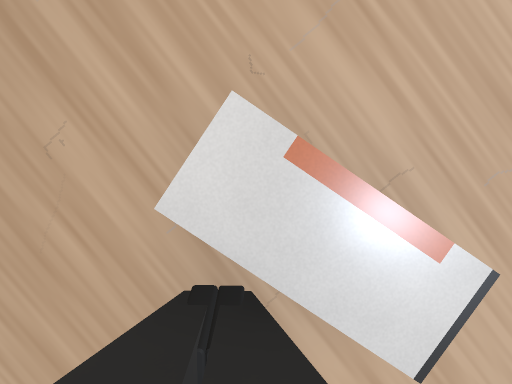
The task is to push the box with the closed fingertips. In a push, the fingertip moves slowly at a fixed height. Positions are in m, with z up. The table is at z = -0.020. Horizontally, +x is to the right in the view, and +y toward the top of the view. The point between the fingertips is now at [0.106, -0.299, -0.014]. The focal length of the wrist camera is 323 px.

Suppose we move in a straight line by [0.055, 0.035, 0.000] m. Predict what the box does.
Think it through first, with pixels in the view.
The push goes from [218, 305] to [394, 196].
In the view, it goes mostly right.
The center of mass is at [317, 231]. Projected to the push's height, it's at [311, 225].
The push's line passes below the center of mass.
Pushing right, below the center of mass, turns it counterclockwise.
Answer: It slides, and turns counterclockwise by about 40° (seen from above).

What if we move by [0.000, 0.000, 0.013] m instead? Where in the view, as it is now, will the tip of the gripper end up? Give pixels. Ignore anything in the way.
[213, 324]
